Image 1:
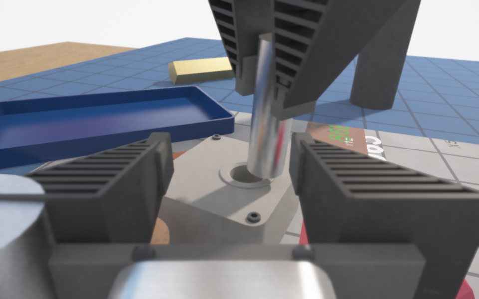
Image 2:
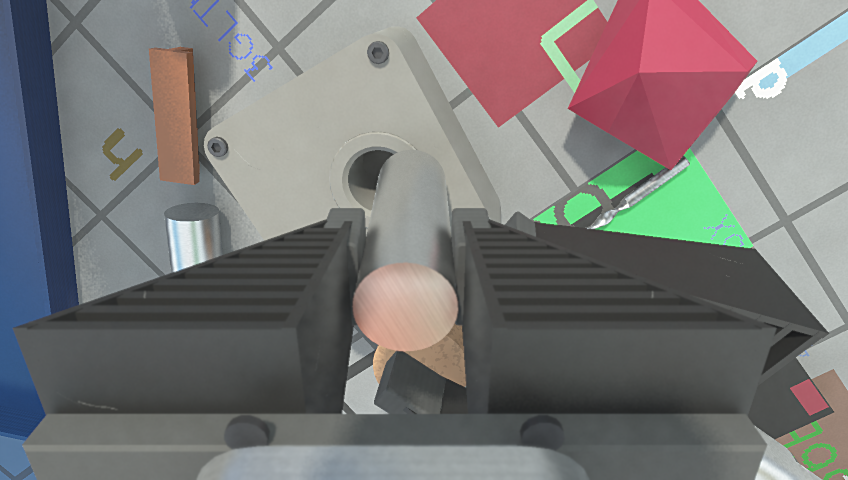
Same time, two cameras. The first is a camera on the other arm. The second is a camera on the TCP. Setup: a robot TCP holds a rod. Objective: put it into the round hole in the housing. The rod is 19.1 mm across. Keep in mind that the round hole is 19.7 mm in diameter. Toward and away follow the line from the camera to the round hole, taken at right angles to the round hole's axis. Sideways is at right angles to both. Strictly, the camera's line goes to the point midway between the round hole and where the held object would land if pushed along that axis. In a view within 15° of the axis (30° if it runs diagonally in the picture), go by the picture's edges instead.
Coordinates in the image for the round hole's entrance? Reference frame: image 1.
(247, 171)
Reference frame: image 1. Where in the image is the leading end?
(265, 167)
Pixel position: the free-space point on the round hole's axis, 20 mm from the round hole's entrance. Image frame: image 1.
(249, 138)
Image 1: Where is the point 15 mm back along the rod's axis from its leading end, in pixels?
(268, 142)
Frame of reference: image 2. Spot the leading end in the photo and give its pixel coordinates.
(412, 182)
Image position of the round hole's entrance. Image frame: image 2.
(379, 183)
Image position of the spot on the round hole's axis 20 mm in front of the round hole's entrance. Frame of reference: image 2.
(365, 206)
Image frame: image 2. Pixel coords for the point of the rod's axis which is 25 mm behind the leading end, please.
(410, 218)
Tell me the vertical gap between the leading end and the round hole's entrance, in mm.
7.3
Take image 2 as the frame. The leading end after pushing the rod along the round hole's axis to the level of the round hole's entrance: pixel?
(415, 174)
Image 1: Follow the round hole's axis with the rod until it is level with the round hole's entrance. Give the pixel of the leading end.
(264, 179)
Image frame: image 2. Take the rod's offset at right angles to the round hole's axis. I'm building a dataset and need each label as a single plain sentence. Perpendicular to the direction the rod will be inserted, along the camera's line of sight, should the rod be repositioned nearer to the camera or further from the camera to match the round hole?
It should be repositioned further from the camera.
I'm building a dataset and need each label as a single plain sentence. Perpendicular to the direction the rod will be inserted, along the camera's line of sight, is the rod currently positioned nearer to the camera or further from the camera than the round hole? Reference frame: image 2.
It is positioned nearer to the camera.
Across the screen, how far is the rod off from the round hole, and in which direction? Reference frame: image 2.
8.3 mm to the right
